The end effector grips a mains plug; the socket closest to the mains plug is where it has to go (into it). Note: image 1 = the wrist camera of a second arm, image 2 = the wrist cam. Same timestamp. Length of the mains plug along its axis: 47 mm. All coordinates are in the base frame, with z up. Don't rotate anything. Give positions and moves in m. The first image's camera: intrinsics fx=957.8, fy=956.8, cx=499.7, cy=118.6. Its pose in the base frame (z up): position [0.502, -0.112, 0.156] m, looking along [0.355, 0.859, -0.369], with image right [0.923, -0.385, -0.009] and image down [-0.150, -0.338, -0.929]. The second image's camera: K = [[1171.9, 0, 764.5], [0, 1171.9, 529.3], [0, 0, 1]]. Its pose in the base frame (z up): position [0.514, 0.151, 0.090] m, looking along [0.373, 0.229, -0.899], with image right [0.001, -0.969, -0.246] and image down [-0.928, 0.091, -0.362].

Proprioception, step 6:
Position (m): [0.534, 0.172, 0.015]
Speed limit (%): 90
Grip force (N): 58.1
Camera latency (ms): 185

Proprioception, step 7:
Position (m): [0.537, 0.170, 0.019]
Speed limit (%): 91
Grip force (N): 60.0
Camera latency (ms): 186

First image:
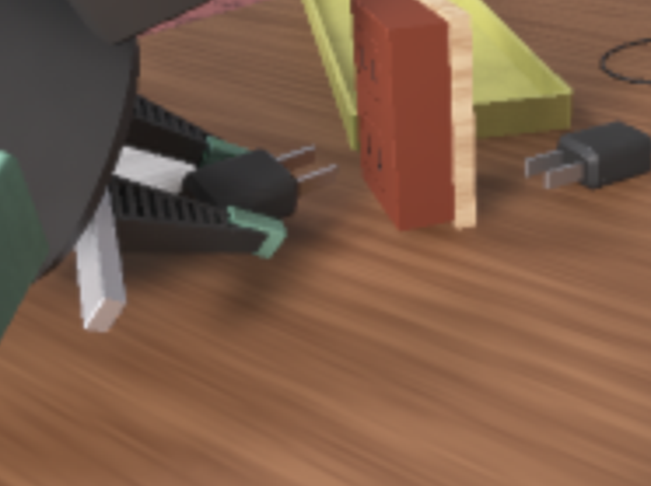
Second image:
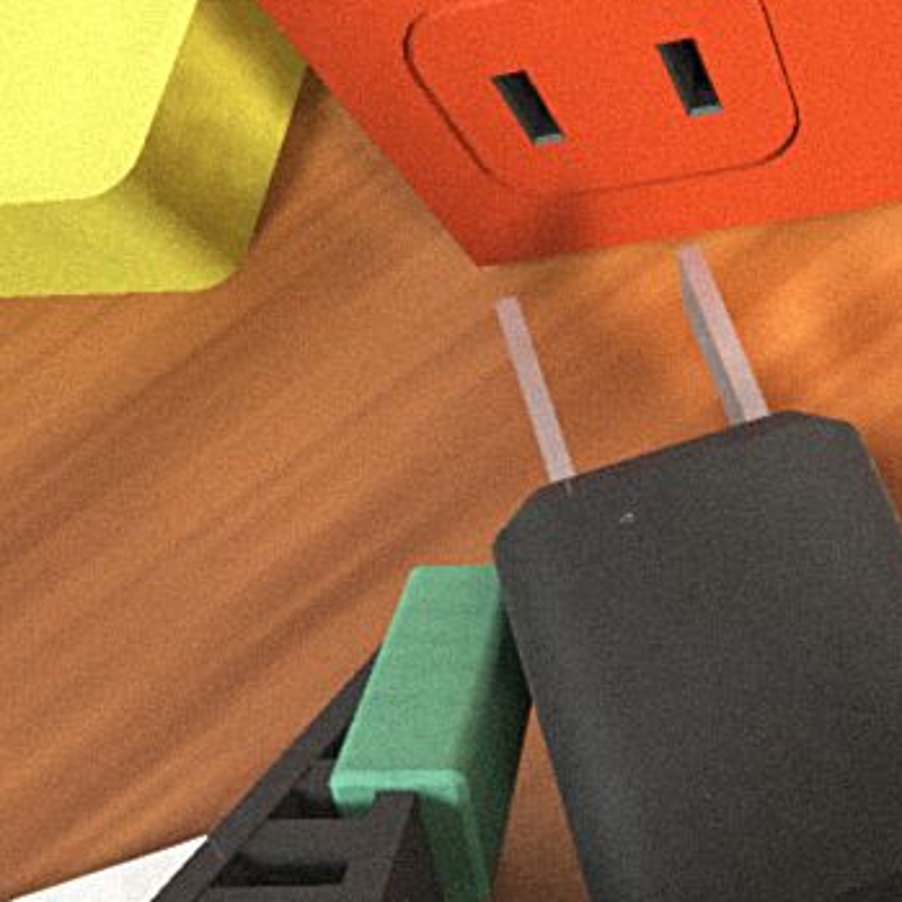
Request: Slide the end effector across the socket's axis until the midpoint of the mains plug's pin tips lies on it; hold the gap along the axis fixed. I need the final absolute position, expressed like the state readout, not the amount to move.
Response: [0.537, 0.170, 0.020]
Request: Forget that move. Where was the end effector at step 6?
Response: [0.534, 0.172, 0.015]
